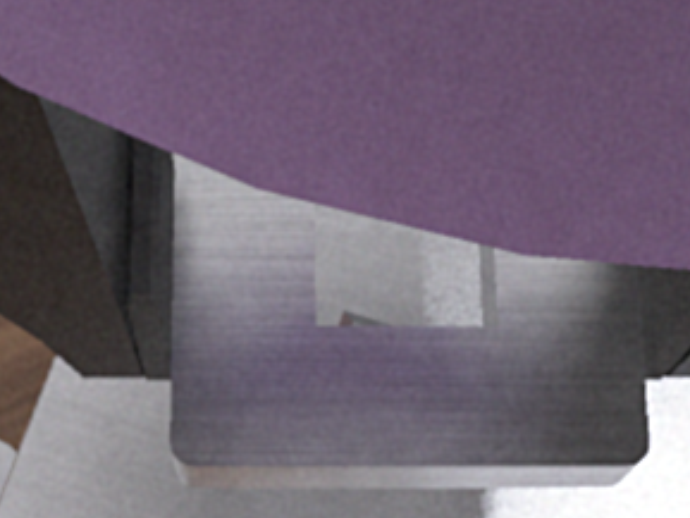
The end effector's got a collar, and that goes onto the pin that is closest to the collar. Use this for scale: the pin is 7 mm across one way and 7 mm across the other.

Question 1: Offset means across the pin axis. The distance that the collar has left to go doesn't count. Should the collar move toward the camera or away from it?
toward
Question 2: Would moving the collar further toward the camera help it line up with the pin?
Yes
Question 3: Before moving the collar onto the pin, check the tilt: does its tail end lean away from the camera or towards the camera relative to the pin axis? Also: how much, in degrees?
0.0 degrees
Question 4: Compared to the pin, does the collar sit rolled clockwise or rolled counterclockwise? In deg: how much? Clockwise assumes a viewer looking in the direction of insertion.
Counterclockwise, 18.6 degrees
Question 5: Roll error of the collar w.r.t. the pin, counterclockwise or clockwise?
Counterclockwise
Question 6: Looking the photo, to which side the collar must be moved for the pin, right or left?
Left
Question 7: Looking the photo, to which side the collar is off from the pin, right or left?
Right
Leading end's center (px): [396, 276]
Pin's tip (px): [369, 352]
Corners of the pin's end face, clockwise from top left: [353, 322], [401, 337], [386, 383], [337, 368]
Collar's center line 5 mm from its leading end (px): [401, 255]
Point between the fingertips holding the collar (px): [401, 282]
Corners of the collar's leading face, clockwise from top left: [183, 80], [599, 80], [628, 489], [175, 489]
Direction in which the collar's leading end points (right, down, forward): [0.00, 0.30, 0.95]
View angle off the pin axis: 17.4 degrees
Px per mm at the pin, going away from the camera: 10.8
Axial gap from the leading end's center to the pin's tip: 7.9 mm
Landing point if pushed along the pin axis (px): [389, 306]
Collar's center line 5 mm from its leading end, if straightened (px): [401, 255]
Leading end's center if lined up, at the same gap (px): [375, 325]
